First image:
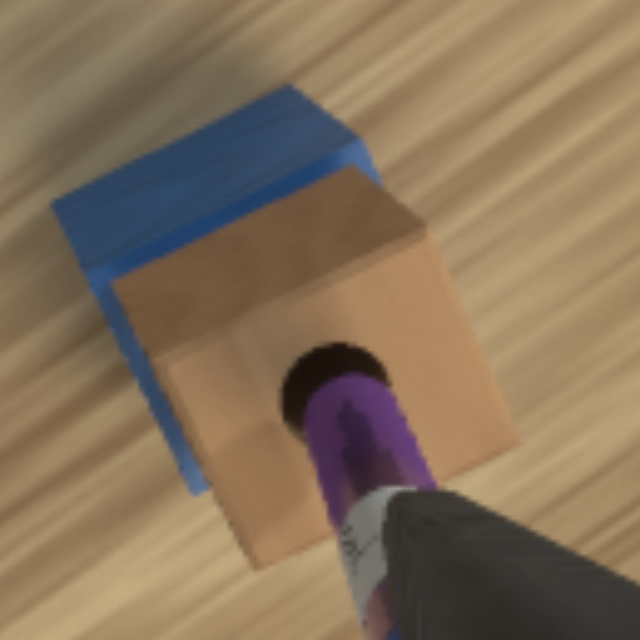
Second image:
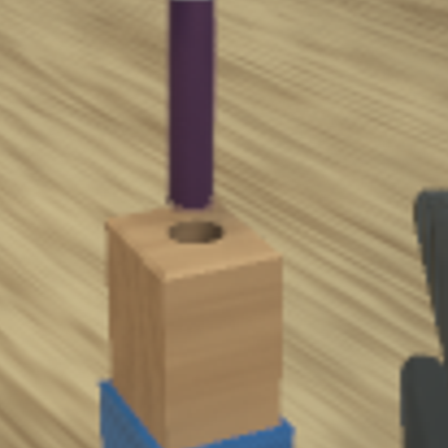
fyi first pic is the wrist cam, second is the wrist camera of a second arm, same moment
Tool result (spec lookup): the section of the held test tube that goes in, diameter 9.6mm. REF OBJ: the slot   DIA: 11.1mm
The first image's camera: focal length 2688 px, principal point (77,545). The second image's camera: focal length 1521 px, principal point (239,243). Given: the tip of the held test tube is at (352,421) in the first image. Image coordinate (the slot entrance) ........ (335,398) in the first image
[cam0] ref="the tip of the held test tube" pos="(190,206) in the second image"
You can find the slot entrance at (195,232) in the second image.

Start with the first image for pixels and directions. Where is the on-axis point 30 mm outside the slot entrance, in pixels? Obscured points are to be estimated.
(400,482)

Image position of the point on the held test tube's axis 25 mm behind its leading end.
(378,491)

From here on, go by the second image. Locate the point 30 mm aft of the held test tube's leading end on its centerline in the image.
(190,52)

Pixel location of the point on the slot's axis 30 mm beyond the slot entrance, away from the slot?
(194,84)

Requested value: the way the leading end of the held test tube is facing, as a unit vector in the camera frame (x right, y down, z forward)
[-0.01, 0.94, 0.33]

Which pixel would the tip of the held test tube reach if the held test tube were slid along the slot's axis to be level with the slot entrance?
(190,233)

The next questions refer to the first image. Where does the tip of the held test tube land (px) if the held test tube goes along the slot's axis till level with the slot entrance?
(341,407)

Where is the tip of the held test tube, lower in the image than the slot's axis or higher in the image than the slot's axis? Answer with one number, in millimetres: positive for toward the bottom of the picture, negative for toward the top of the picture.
1

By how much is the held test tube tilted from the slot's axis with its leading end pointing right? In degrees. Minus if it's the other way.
6

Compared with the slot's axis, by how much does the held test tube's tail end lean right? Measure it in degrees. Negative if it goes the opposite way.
-6

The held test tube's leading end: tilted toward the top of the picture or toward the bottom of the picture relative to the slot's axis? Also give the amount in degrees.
down, 1 degree

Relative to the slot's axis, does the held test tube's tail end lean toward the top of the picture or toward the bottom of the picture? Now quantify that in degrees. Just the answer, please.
up, 1 degree

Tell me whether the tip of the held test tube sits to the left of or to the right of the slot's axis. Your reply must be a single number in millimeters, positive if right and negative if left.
1

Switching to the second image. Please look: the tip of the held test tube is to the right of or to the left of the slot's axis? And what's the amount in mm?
left, 1 mm
